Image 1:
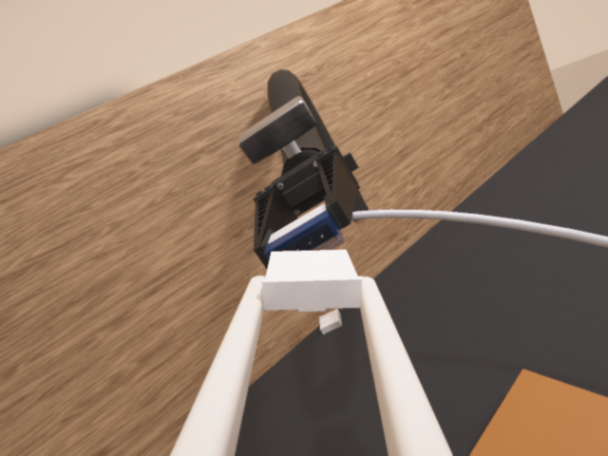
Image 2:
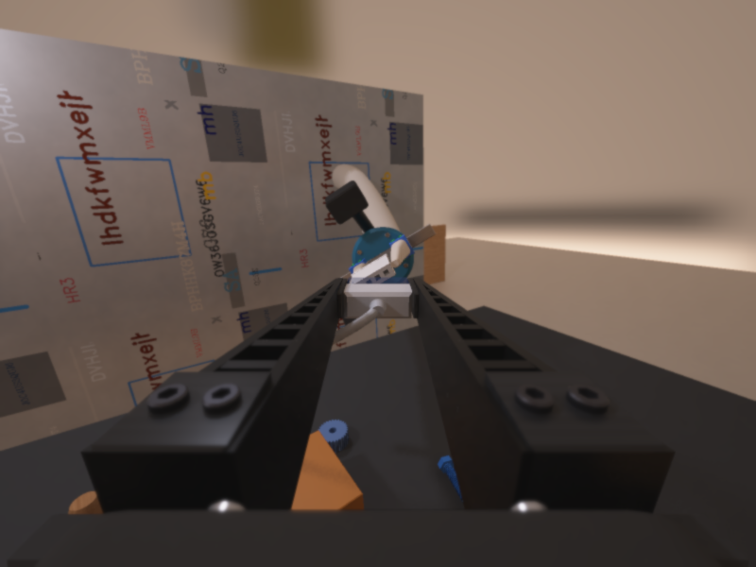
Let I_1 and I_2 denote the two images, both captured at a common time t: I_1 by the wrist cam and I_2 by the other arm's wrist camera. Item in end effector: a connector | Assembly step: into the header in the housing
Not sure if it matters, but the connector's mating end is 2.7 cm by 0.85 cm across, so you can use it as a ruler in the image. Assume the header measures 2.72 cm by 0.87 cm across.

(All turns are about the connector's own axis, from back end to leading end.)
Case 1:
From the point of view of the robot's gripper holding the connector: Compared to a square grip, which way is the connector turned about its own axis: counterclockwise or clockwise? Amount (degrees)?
Counterclockwise, 1.0 deg
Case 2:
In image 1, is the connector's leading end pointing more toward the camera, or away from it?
Away
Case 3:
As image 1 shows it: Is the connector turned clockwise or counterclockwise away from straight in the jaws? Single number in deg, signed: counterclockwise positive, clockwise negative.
1.0
